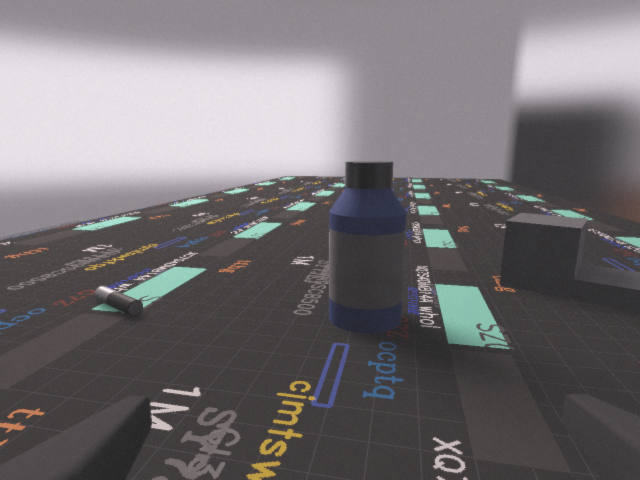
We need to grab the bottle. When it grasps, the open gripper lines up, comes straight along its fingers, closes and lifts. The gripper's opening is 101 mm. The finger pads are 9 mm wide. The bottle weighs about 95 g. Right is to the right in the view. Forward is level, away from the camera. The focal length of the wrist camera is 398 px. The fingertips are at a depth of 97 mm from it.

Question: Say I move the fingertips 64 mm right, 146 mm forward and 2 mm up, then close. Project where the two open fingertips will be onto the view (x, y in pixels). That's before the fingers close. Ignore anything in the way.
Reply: (358, 251) and (526, 251)

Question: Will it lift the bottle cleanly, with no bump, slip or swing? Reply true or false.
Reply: false

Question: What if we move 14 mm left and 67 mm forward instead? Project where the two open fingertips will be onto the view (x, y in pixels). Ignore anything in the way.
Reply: (185, 305) and (431, 304)

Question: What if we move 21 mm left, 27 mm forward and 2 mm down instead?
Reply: (119, 360) and (442, 359)

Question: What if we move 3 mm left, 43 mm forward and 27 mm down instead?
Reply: (198, 399) and (474, 397)

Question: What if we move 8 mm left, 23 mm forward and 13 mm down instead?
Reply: (160, 400) and (487, 398)

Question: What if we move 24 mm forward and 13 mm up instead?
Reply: (180, 320) and (521, 319)

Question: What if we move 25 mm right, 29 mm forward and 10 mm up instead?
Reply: (268, 321) and (594, 320)
